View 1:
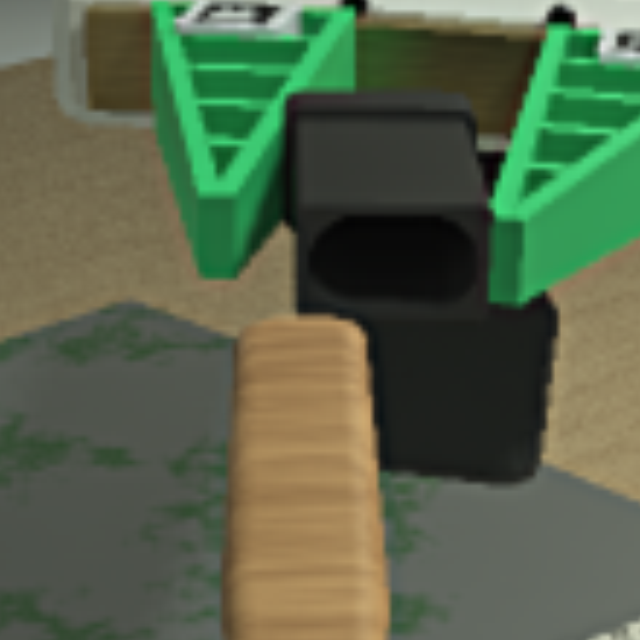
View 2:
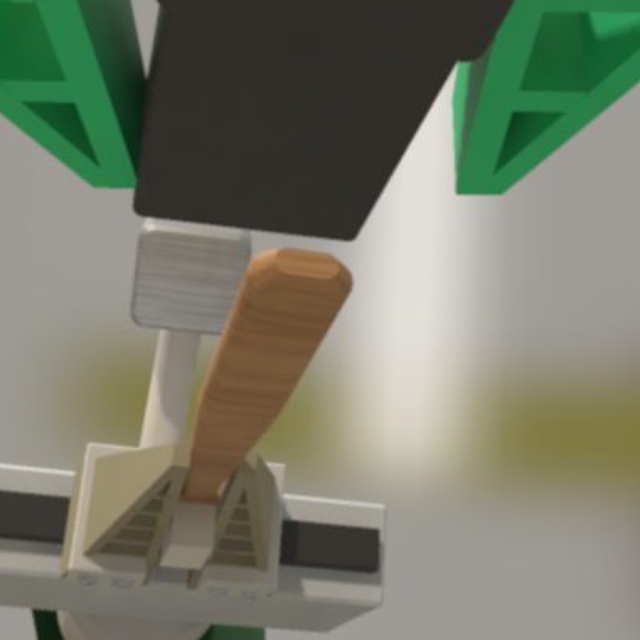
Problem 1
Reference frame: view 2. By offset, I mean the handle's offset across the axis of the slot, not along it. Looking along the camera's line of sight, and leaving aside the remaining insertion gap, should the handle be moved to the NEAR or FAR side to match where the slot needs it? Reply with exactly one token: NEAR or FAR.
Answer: NEAR

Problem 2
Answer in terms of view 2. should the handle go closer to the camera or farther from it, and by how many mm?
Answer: closer to the camera, 5 mm

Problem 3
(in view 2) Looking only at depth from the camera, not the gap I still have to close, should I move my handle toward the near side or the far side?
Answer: Toward the near side.

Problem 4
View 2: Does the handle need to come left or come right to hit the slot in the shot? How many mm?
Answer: Left, 11 mm
